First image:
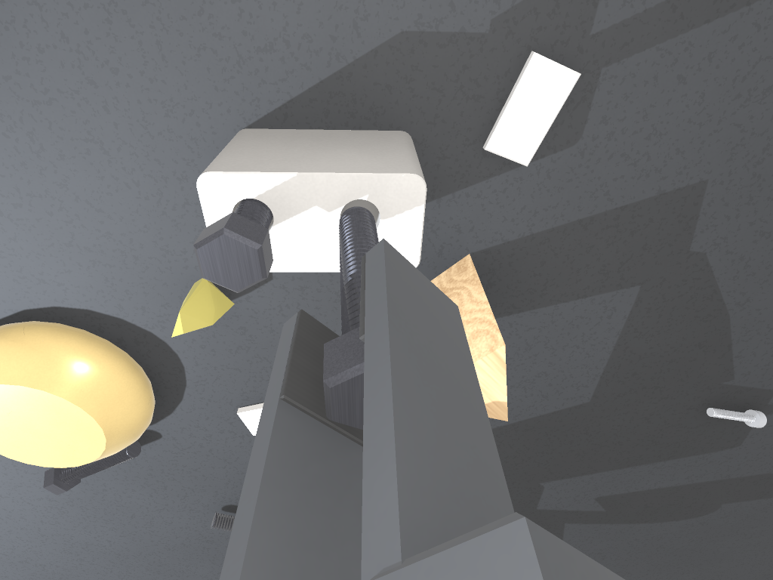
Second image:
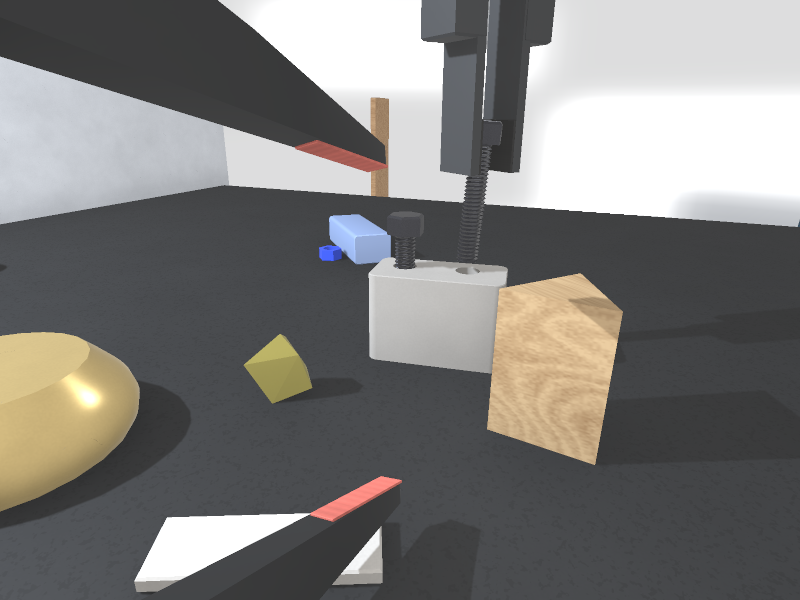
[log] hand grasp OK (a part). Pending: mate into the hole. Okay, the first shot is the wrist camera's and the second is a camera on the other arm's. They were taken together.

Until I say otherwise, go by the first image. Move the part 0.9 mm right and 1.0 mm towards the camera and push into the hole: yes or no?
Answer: No. That move goes the wrong way. Tilt the part's back end 4 degrees left, pivoting on its tip. Move the part 0.9 mm right and 1.0 mm away from the camera. Then push it straight in.
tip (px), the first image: (357, 222)
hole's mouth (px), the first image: (360, 218)
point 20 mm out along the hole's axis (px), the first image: (359, 254)
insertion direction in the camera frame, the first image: [-0.03, -0.58, 0.81]
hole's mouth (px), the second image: (467, 270)
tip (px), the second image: (466, 260)
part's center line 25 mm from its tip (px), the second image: (473, 206)
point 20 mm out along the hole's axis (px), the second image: (470, 228)
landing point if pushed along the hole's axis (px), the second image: (466, 270)
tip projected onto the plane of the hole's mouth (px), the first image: (357, 214)
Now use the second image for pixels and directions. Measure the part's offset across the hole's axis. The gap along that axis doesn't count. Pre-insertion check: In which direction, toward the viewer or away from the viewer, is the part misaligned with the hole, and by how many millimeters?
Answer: Away from the viewer, 1.1 mm
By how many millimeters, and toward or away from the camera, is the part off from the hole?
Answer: 1.1 mm away from the camera.
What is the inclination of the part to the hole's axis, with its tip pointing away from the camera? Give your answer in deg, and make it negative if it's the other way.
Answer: 1
